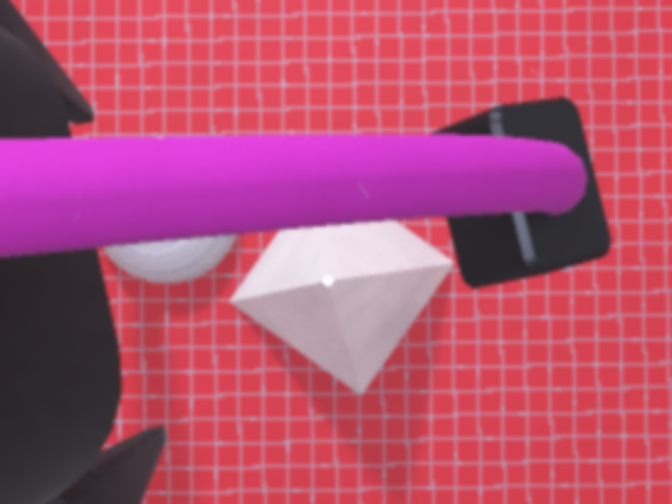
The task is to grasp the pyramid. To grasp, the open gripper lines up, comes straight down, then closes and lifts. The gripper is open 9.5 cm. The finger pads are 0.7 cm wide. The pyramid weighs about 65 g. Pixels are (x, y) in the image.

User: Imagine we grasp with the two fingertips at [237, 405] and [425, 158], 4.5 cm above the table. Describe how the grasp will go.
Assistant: It's held firmly, and lifts cleanly.
